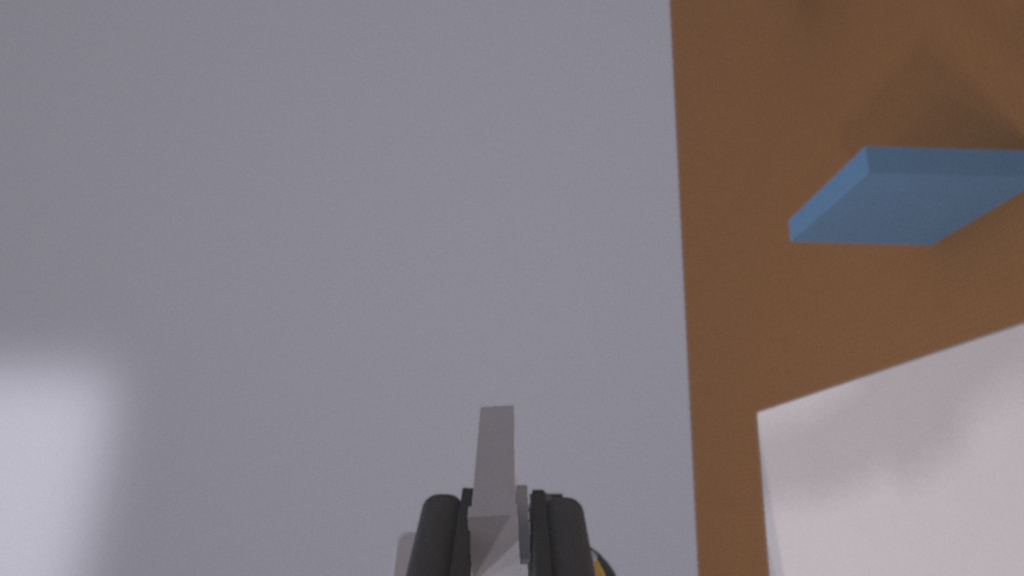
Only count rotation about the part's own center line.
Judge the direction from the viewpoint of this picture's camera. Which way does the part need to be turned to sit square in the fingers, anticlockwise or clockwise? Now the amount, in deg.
Clockwise, 5°
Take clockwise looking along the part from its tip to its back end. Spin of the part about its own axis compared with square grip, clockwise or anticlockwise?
Clockwise
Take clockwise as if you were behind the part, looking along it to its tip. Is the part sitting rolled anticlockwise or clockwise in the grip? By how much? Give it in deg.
Anticlockwise, 5°
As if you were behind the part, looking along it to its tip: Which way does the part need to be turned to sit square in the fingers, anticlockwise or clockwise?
Clockwise
